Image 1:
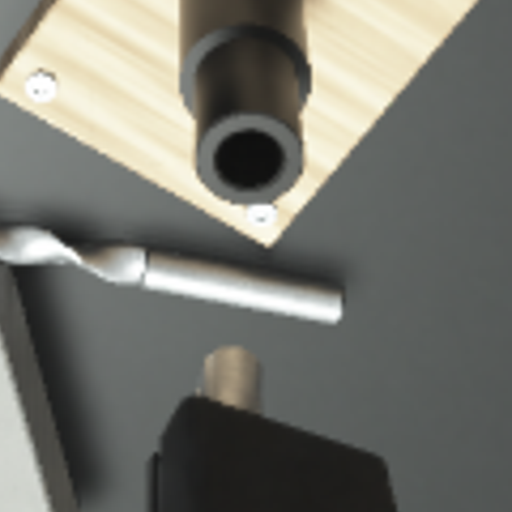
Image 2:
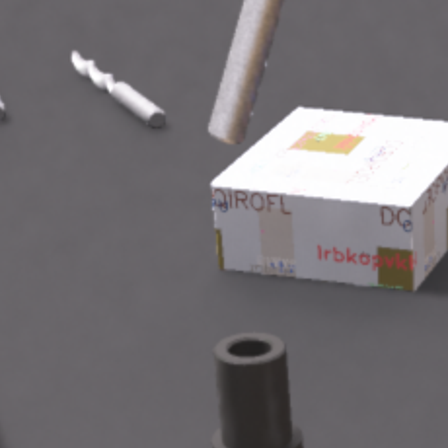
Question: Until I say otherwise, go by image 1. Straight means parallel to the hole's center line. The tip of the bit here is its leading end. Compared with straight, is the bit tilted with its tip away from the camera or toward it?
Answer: It's tilted with its tip away from the camera.

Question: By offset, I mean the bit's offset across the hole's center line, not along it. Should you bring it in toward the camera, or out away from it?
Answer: In toward the camera

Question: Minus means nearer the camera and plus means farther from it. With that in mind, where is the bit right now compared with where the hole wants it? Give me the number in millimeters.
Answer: +1.1 mm

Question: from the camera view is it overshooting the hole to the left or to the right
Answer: to the left

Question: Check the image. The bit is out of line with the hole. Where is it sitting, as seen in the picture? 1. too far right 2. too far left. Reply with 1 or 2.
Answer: 2

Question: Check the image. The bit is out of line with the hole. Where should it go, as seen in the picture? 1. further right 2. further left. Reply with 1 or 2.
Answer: 1
